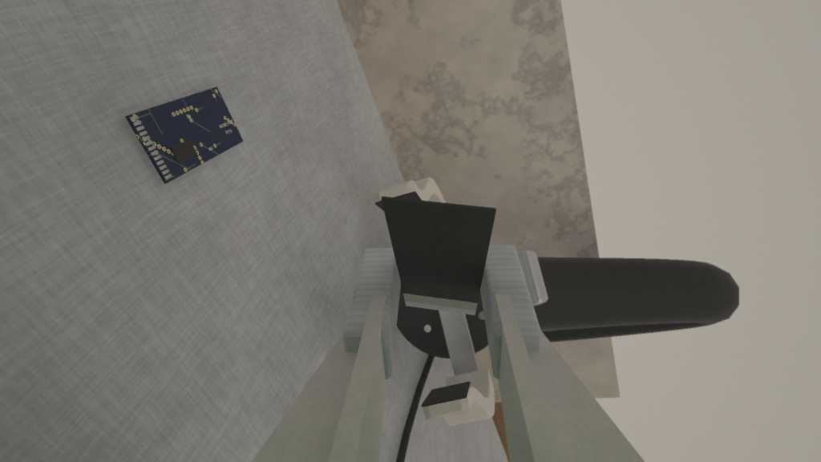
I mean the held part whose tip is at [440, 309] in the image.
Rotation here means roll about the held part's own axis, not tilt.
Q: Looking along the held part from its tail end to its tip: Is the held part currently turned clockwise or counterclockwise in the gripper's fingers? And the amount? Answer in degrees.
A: Clockwise, 9 degrees

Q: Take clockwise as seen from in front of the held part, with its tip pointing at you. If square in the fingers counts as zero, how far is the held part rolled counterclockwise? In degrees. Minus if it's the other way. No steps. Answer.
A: 9
